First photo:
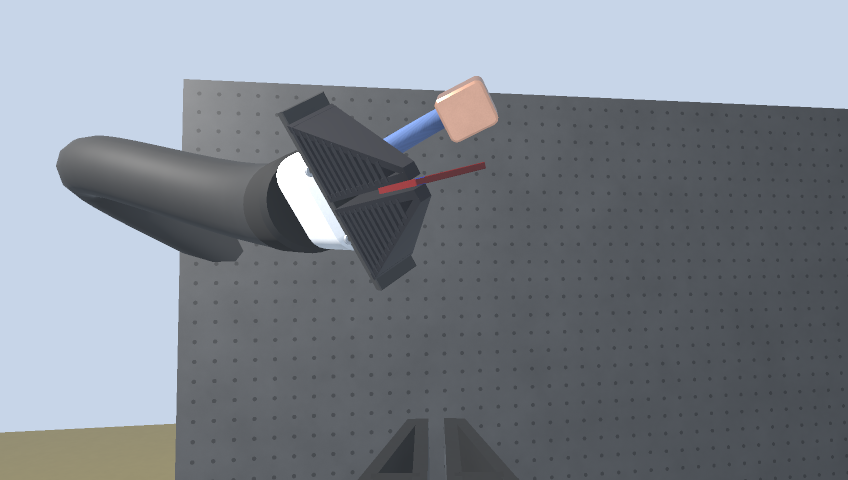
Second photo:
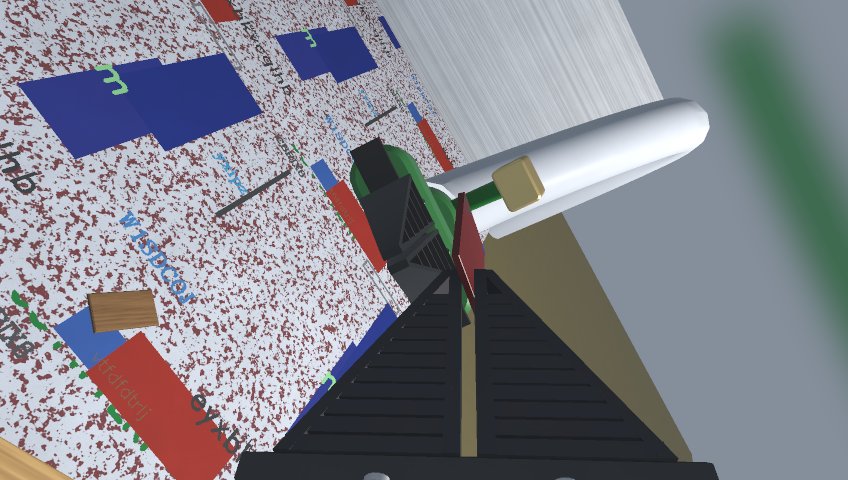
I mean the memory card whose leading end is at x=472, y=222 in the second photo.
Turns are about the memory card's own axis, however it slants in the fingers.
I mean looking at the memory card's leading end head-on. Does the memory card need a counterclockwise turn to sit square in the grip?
yes
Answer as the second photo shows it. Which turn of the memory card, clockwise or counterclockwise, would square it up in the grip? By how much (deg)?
16° clockwise
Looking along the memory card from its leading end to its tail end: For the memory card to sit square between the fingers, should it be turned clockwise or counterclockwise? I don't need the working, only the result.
counterclockwise
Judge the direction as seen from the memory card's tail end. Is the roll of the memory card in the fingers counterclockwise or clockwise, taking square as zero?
counterclockwise
